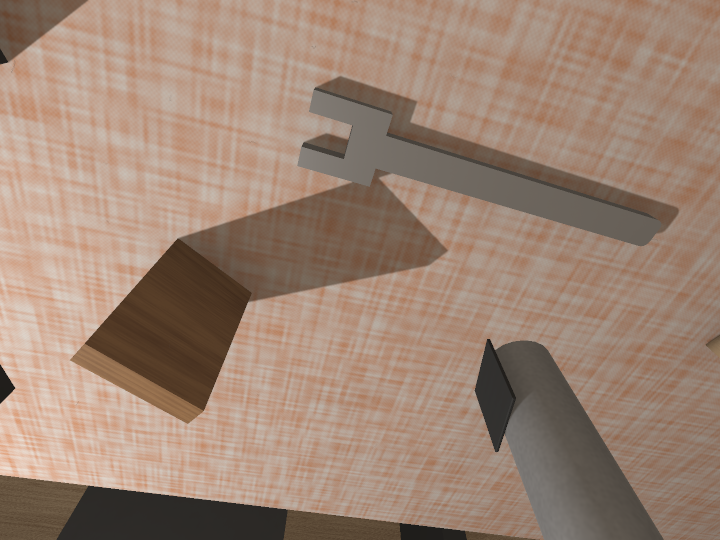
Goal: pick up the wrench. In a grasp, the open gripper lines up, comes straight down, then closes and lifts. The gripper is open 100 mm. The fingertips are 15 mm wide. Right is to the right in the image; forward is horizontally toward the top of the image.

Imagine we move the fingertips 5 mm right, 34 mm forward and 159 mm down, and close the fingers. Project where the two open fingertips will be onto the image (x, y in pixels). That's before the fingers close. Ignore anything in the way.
(222, 91) and (416, 94)

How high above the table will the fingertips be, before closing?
4 mm

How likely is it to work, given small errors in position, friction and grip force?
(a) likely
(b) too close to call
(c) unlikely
c
